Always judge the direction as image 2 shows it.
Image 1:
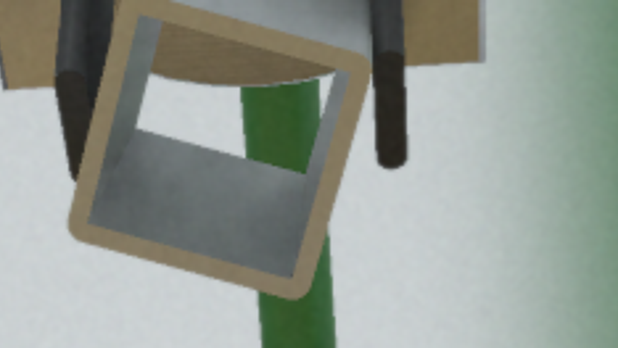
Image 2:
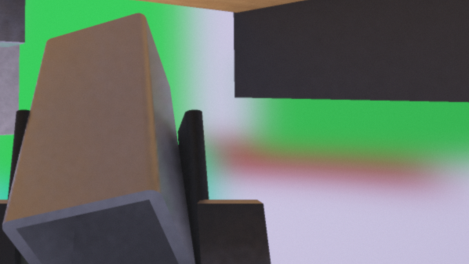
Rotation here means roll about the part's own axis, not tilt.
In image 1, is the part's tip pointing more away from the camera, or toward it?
Toward
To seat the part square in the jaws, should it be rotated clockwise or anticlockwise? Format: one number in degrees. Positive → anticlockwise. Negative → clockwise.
-19
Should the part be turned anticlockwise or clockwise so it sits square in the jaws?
Clockwise
